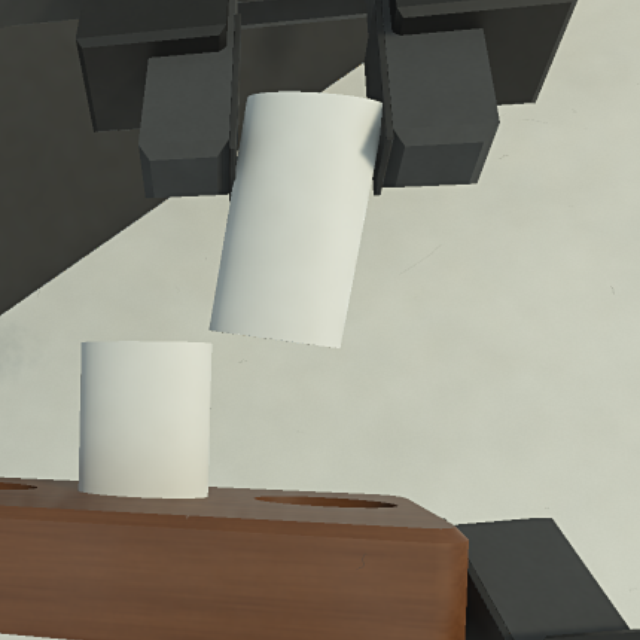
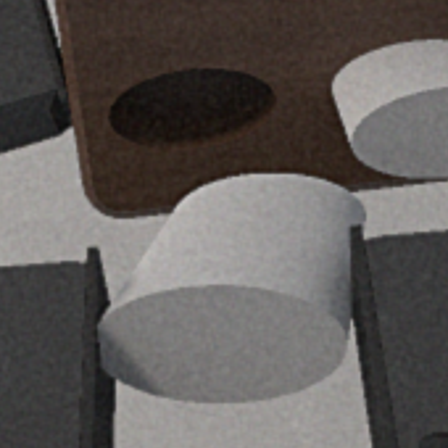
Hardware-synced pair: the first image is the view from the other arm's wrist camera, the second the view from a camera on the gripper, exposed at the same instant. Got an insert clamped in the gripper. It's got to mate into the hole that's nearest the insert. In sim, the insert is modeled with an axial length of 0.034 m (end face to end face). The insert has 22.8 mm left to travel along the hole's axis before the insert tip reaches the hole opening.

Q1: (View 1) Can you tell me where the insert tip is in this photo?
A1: [273, 339]

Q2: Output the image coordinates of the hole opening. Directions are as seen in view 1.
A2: [324, 501]

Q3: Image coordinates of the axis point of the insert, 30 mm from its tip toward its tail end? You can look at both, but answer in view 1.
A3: [310, 129]

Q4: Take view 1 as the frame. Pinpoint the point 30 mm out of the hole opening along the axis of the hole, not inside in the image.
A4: [331, 283]

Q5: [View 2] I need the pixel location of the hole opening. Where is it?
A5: [192, 109]

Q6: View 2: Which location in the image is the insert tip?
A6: [268, 218]

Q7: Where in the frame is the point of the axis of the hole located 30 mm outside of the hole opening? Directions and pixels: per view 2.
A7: [185, 189]

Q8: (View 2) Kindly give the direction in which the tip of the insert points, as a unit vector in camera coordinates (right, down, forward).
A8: [0.18, -0.13, 0.97]

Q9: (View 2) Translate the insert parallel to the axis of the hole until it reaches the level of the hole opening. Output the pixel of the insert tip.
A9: [261, 153]

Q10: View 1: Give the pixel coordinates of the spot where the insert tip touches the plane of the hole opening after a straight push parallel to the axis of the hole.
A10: [268, 493]

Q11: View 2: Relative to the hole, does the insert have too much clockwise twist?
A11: Yes.

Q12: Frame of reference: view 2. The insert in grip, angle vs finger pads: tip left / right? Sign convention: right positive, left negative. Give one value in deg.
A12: 8

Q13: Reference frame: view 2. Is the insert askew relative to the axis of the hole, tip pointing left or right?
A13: Right

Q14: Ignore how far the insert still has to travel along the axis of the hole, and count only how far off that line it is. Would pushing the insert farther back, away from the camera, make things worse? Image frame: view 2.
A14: Yes

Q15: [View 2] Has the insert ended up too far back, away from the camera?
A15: Yes

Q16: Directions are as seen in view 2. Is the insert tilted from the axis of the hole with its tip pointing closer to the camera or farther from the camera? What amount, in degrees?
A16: Farther, 3°

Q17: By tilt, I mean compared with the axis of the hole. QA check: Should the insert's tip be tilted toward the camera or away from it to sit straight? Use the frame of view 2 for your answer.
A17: The tip should be tilted 3° toward the camera.

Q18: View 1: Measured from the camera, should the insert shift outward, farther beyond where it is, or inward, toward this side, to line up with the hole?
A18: Inward

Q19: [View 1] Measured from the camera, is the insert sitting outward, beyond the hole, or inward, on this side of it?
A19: Outward
